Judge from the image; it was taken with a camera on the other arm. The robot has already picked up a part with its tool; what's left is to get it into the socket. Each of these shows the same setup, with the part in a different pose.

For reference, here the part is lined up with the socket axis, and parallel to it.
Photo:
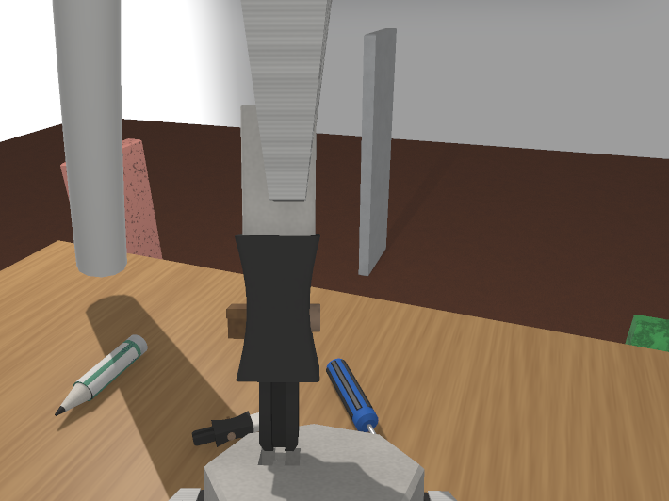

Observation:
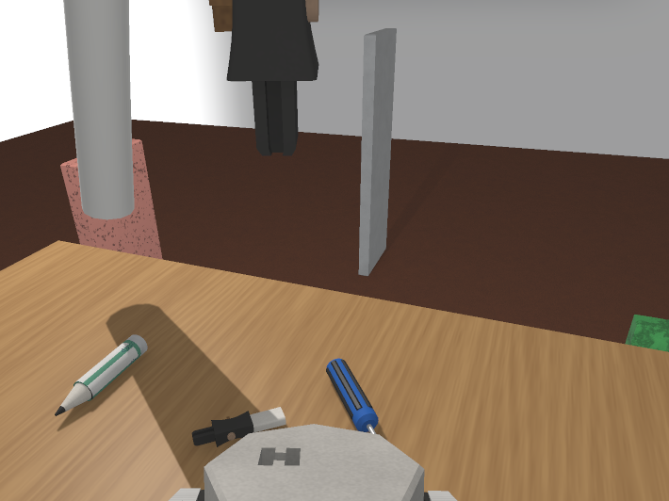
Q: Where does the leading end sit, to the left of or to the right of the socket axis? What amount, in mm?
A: 0.1 mm left
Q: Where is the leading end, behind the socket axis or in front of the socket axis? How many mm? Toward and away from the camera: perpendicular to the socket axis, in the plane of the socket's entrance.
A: 3.8 mm behind
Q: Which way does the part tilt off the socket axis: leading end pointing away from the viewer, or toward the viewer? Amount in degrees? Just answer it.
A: 28 degrees away
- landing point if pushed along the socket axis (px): [279, 448]
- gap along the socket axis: 60.6 mm

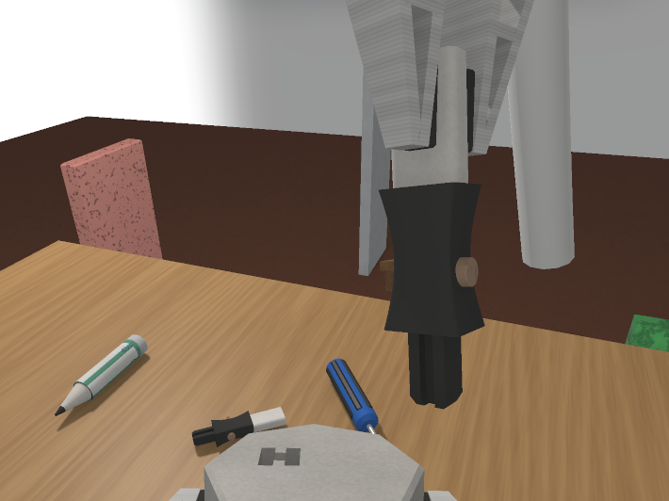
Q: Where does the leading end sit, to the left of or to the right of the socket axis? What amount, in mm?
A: 30.7 mm right
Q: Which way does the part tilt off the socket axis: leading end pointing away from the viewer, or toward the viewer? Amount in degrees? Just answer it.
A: 1 degree toward
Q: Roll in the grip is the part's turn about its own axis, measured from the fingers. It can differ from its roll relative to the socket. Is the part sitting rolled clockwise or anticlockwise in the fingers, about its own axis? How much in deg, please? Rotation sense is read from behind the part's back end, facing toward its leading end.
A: 12 degrees anticlockwise
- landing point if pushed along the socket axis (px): [435, 459]
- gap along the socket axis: 11.5 mm
